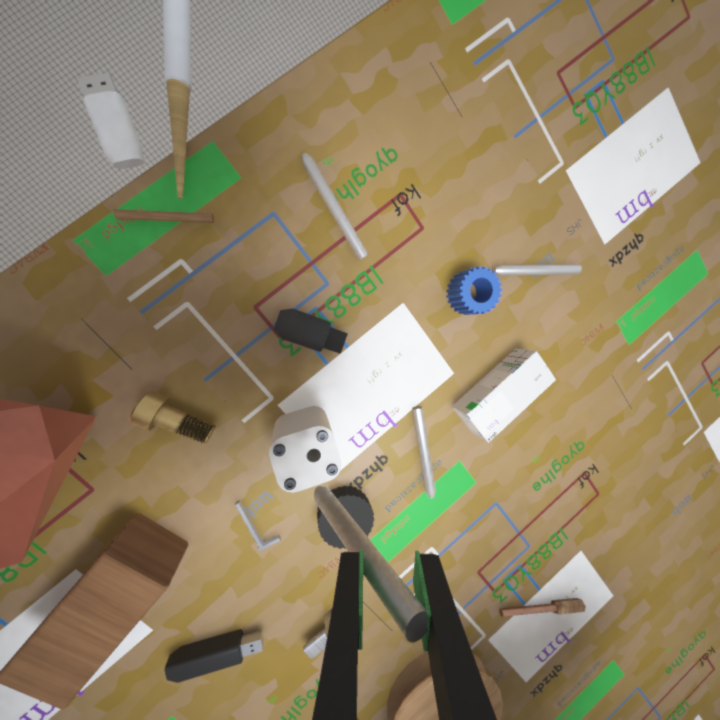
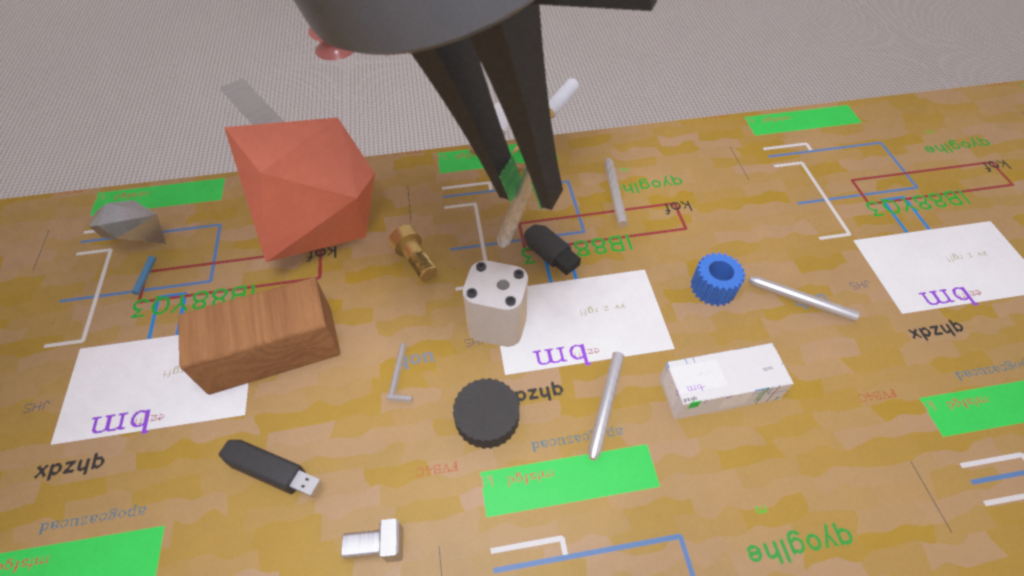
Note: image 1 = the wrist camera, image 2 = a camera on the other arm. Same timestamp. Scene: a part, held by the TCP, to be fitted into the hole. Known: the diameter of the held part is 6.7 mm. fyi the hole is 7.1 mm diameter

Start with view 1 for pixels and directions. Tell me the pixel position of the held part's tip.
(318, 490)

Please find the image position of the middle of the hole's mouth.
(313, 455)

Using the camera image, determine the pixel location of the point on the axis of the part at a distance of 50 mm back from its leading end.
(387, 584)

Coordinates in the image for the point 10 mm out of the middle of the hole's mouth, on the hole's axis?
(315, 464)

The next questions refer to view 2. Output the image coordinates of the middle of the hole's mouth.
(503, 284)

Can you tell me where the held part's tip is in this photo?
(501, 244)

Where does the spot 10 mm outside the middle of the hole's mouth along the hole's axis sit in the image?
(502, 273)

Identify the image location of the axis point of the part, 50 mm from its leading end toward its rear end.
(527, 182)

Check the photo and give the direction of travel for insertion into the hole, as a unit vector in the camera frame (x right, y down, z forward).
[0.01, 0.58, 0.82]

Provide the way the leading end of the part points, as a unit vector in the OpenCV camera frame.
[-0.23, 0.45, 0.86]

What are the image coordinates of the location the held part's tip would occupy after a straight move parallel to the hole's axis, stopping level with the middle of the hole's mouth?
(503, 284)

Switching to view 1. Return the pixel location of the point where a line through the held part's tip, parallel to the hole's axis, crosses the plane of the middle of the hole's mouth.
(313, 455)

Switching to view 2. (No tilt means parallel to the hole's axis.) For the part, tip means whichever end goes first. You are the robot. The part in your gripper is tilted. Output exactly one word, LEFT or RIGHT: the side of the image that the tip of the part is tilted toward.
LEFT

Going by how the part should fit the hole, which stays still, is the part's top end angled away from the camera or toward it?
The top end is angled 8 degrees toward the camera.
